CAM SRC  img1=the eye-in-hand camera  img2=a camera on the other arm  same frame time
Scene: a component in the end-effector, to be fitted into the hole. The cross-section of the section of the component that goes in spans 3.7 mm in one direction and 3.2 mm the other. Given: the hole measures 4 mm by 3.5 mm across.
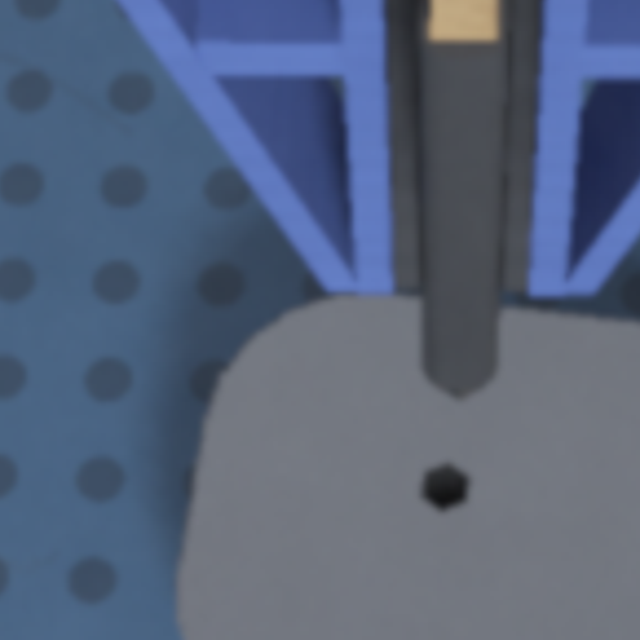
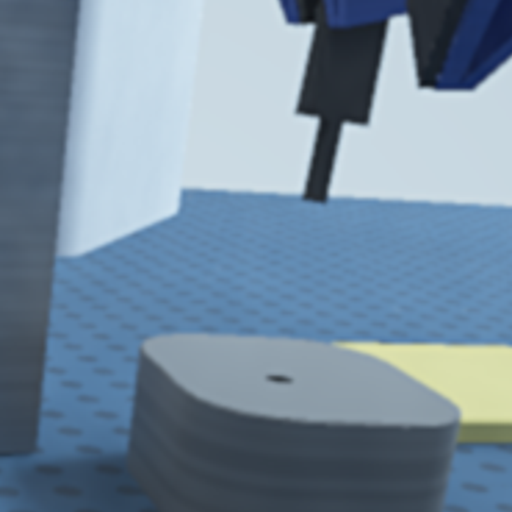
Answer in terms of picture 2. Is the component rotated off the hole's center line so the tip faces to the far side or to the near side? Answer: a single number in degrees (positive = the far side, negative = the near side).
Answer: -4
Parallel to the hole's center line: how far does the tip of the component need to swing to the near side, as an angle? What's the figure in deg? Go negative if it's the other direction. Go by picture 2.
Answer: -4
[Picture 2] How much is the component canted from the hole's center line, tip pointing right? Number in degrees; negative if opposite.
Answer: -3
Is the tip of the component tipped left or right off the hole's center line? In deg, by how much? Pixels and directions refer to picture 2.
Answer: Left, 3°
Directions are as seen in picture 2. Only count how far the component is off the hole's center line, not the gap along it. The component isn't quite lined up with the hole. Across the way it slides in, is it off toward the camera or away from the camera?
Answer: away
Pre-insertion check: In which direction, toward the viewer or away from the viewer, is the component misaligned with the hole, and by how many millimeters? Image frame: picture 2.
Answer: Away from the viewer, 2.5 mm
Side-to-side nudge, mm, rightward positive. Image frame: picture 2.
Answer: -0.9 mm
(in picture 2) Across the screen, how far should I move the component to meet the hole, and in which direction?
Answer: 0.9 mm to the left
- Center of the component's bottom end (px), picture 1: [459, 374]
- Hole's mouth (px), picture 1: [445, 487]
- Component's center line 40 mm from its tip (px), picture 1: [463, 60]
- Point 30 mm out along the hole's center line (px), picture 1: [428, 288]
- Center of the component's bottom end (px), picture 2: [313, 202]
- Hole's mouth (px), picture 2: [279, 379]
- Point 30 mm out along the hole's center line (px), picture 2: [315, 141]
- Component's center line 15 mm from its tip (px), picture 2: [340, 79]
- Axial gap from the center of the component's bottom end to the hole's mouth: 22.5 mm
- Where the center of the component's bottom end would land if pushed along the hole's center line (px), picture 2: [287, 375]
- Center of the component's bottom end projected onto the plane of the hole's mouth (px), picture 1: [468, 512]
